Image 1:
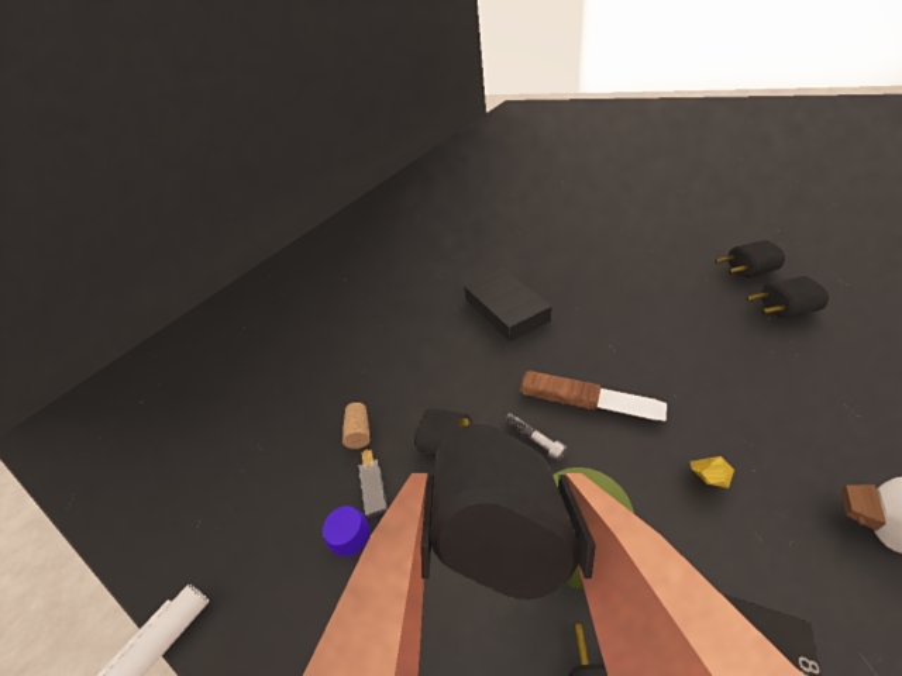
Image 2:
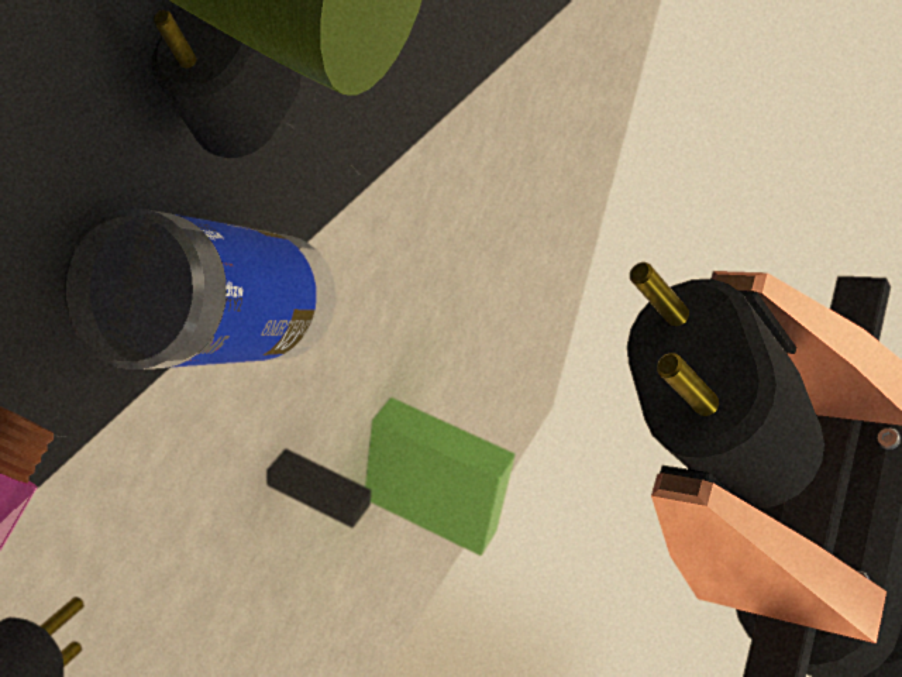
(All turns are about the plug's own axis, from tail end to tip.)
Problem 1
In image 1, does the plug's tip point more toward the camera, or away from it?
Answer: away

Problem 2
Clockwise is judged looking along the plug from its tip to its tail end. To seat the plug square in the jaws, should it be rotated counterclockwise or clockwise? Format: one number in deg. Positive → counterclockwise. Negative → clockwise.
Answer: -31

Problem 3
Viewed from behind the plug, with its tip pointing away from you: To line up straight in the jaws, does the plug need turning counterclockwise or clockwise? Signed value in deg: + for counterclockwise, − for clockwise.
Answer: 31
